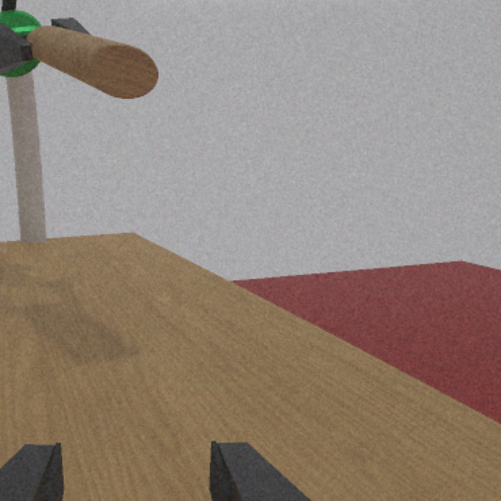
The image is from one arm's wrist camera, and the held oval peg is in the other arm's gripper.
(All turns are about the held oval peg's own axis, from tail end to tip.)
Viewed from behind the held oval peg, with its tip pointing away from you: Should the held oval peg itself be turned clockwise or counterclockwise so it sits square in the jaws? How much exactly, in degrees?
19.0° clockwise
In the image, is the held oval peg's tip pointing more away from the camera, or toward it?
Toward
